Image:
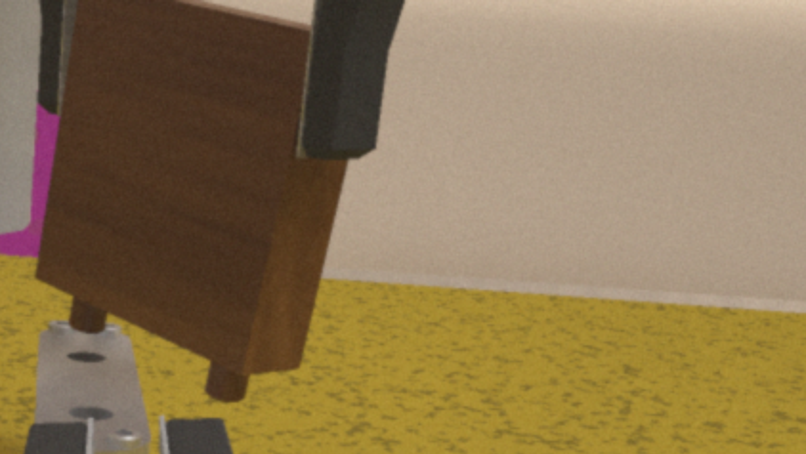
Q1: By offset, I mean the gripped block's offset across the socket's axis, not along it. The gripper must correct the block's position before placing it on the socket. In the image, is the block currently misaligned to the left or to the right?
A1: To the right
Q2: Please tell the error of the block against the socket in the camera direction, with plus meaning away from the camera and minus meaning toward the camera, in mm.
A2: +5.2 mm
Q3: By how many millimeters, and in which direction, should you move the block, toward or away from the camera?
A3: 5.2 mm toward the camera
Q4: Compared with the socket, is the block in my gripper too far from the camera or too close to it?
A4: It's too far from the camera.
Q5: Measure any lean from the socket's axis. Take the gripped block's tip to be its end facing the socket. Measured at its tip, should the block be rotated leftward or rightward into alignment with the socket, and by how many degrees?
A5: Rightward, 5.9°
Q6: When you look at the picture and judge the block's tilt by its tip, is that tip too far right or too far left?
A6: The tip is too far left.
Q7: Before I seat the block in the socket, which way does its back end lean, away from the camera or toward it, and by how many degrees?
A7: Toward the camera, by 2.4 degrees.
